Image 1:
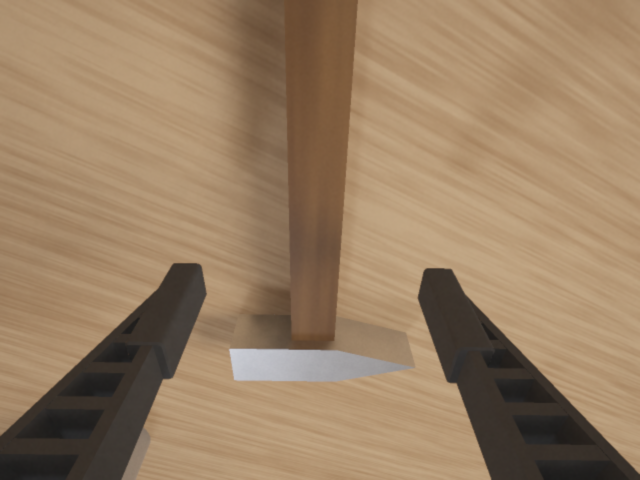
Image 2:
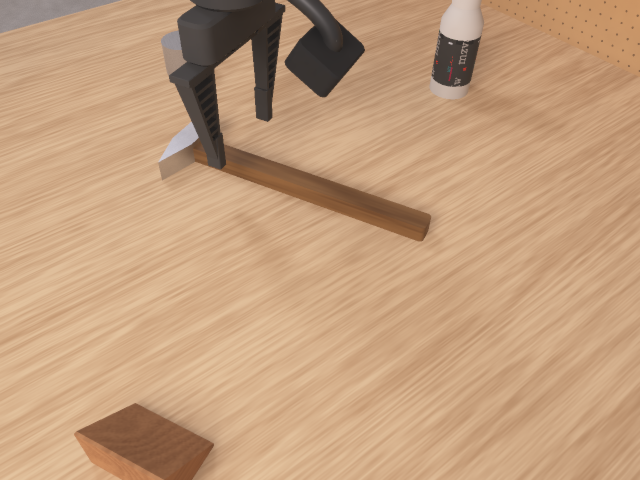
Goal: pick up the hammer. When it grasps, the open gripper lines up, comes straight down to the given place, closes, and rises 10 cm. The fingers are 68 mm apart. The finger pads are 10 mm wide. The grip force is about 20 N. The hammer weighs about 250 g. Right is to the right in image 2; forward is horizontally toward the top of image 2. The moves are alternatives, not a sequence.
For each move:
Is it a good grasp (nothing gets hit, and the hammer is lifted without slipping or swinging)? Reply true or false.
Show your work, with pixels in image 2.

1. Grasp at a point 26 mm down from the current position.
Open fingertips: (223, 185) and (263, 143)
Their height above the table: 9 mm
Way in: clear.
The fingers overlap it by 7 mm from their tips.
Width at the pads: 18 mm
Once gripped, the pads press on it head-on.
Weight: about 250 g
Center of mass: (208, 149), 40 mm horizontally from the middle of where it's gripped
The pads can hold that.
Answer: true

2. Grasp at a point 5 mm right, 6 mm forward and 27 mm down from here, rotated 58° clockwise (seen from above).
Open fingertips: (213, 162) and (287, 159)
Their height above the table: 8 mm
Way in: a finger hits the hammer at (203, 152).
Answer: false

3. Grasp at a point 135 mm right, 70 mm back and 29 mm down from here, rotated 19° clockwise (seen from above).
Open fingertips: (371, 242) and (424, 202)
Their height above the table: 6 mm
Way in: clear.
The fingers overlap it by 9 mm from their tips.
Width at the pads: 22 mm
Once gripped, the pads press on it about 15° from head-on.
Weight: about 250 g
Center of mass: (208, 149), 192 mm horizontally from the middle of where it's gripped
That's more twist than the pads can resist.
Answer: false

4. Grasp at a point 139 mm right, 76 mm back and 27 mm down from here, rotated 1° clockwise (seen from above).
Open fingertips: (389, 251) and (420, 200)
Their height above the table: 8 mm
Way in: clear.
The fingers overlap it by 7 mm from their tips.
Width at the pads: 18 mm
Once gripped, the pads press on it head-on.
Weight: about 250 g
Center of mass: (208, 149), 198 mm horizontally from the middle of where it's gripped
That's more twist than the pads can resist.
Answer: false

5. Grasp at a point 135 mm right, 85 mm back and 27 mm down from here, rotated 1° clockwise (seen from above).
Open fingertips: (385, 261) and (417, 209)
Their height above the table: 7 mm
Way in: clear.
The fingers overlap it by 8 mm from their tips.
Width at the pads: 18 mm
Once gripped, the pads press on it head-on.
Weight: about 250 g
Center of mass: (208, 149), 199 mm horizontally from the middle of where it's gripped
That's more twist than the pads can resist.
Answer: false
